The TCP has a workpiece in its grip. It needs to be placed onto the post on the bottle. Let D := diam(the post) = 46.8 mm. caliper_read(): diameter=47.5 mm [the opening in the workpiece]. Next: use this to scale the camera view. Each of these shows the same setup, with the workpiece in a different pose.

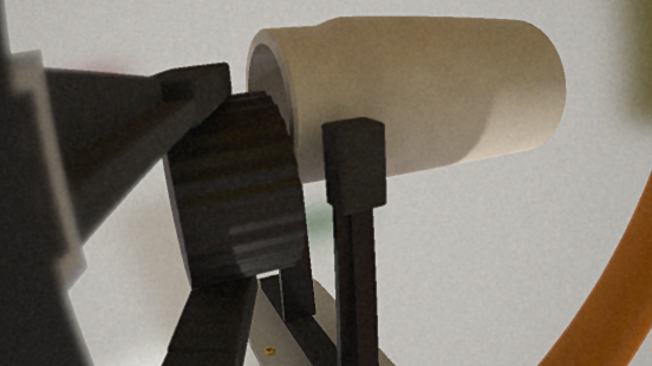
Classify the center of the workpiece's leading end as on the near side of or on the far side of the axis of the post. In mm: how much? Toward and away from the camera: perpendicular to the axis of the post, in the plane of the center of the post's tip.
2.3 mm to the near side

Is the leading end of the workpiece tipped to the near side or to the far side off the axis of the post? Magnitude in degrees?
2° to the near side
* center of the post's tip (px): [266, 108]

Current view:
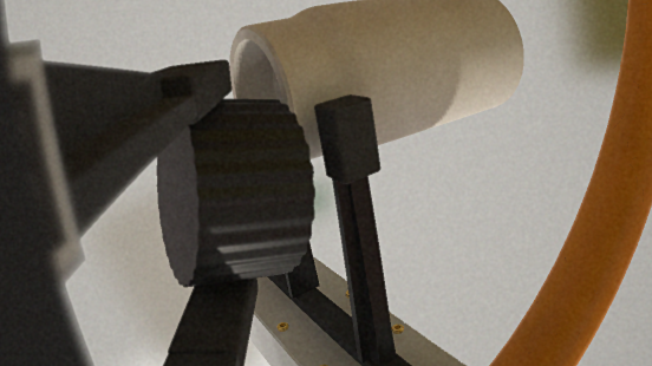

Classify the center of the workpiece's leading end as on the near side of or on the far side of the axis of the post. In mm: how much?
9.3 mm to the near side

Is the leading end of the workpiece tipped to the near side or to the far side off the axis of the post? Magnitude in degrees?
3° to the far side
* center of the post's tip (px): [256, 99]

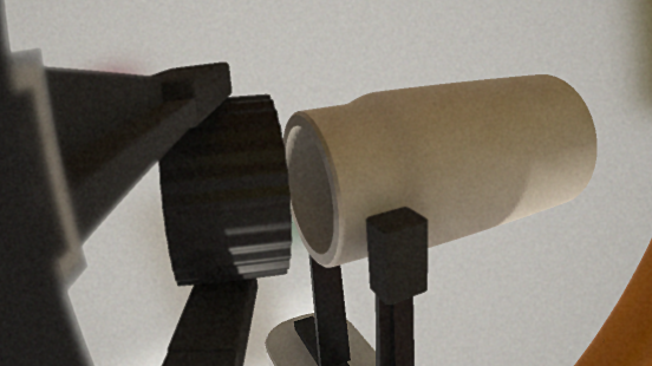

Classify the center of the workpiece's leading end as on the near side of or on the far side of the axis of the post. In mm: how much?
2.2 mm to the near side

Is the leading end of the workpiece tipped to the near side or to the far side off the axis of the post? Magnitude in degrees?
6° to the near side
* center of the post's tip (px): [307, 190]

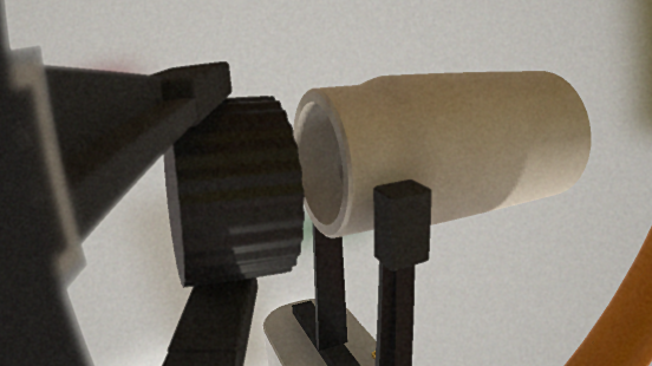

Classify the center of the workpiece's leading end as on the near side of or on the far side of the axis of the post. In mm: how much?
5.4 mm to the near side

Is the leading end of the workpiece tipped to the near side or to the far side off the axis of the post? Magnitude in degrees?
1° to the far side
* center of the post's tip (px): [317, 164]

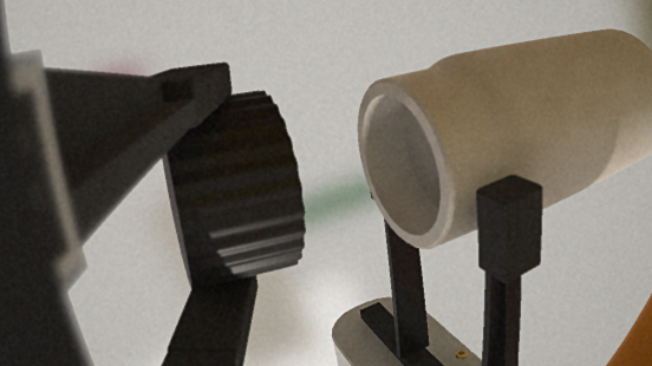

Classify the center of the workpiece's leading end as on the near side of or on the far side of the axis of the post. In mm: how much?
20.9 mm to the far side

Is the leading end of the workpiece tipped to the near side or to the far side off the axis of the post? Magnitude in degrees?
2° to the far side
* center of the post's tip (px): [397, 166]

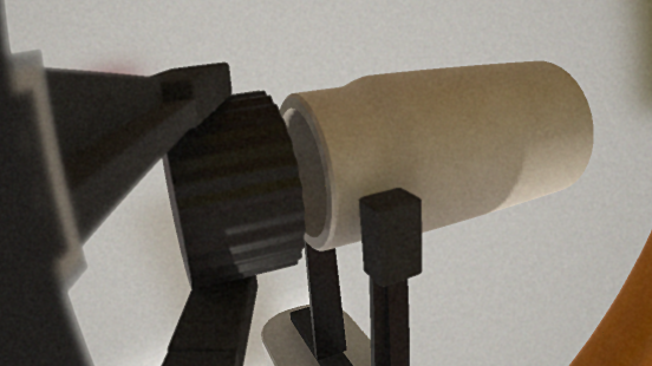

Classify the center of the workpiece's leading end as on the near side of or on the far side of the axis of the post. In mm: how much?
0.0 mm

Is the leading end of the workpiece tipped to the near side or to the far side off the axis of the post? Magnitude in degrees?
0°
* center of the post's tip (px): [300, 173]
